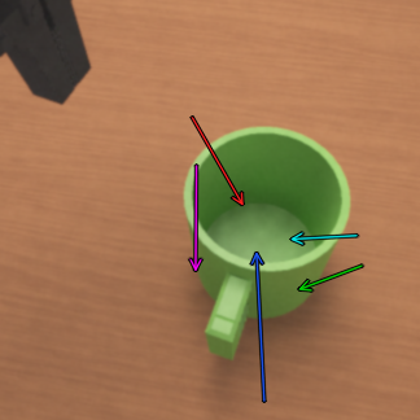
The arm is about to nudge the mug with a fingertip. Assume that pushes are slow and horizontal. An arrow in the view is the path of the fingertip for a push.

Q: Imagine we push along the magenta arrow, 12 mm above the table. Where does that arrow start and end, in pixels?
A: From [196, 165] to [195, 269]

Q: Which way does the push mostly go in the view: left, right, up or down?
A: down

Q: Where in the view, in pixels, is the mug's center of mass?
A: [257, 243]

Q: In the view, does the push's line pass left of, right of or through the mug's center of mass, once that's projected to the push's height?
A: Left of it

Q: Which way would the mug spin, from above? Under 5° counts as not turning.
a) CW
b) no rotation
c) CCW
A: c
